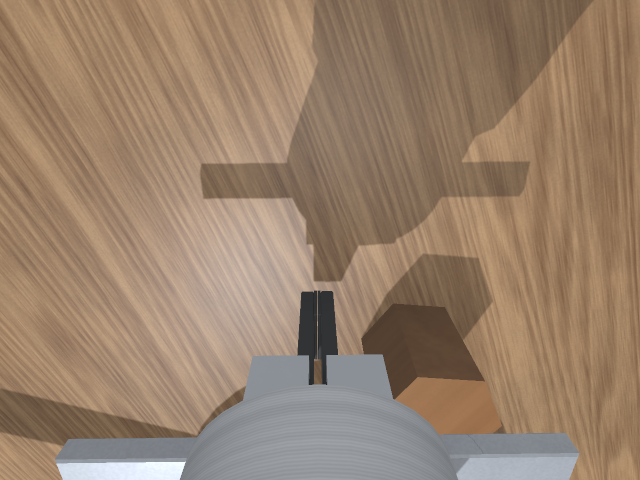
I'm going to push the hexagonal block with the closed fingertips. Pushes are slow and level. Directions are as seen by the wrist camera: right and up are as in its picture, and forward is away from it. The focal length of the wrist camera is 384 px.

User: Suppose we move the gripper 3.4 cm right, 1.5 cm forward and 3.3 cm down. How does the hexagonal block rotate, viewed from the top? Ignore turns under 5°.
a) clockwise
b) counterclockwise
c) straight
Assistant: b

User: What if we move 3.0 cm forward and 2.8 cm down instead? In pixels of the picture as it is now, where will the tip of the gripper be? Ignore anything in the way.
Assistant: (318, 361)

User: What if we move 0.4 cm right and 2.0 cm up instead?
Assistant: (328, 256)

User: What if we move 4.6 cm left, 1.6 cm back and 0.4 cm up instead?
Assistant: (175, 309)
